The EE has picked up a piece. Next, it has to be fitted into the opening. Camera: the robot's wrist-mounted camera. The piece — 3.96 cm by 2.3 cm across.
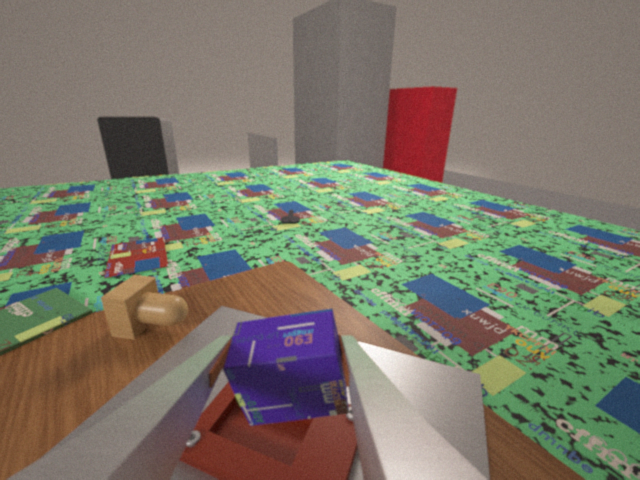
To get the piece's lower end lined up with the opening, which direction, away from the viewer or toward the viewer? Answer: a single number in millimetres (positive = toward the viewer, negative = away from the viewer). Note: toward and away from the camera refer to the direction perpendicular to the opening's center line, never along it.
-8
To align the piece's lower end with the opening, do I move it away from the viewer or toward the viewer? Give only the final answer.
Away
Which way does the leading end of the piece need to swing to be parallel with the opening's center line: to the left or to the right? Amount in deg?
Left, 12°
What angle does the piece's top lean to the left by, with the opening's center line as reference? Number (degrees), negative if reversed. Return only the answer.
12
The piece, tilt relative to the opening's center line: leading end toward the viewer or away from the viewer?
Away
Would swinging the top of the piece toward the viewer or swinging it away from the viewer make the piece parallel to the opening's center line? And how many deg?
Away, 6°
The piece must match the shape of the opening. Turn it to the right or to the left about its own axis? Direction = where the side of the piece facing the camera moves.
Left
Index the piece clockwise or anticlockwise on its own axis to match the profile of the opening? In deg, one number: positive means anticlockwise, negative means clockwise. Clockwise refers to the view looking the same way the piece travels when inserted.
-22
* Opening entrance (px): [262, 423]
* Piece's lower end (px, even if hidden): [300, 393]
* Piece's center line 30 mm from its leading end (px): [284, 344]
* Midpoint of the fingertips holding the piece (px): [287, 340]
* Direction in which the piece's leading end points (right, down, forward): [0.18, 0.85, 0.49]
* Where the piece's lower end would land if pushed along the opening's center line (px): [301, 433]
